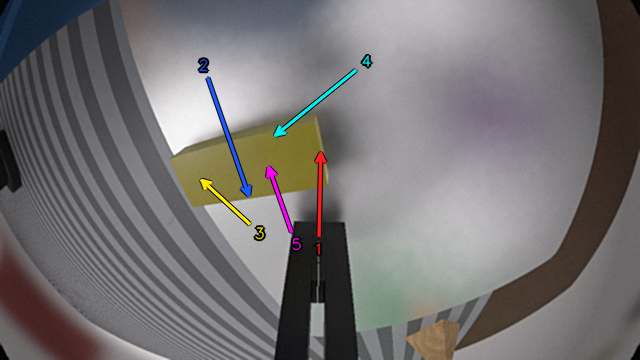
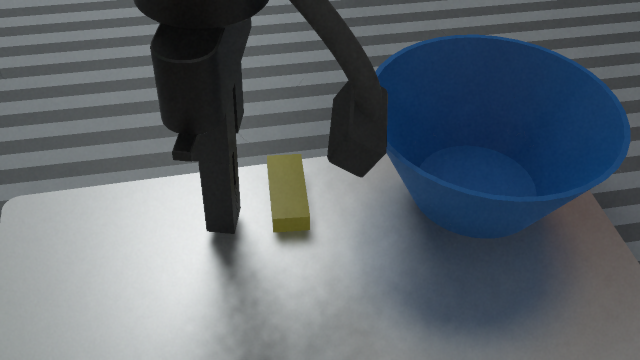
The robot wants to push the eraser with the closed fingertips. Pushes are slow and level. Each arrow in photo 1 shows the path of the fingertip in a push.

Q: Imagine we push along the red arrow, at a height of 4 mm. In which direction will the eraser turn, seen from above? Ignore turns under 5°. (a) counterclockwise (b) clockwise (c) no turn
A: a
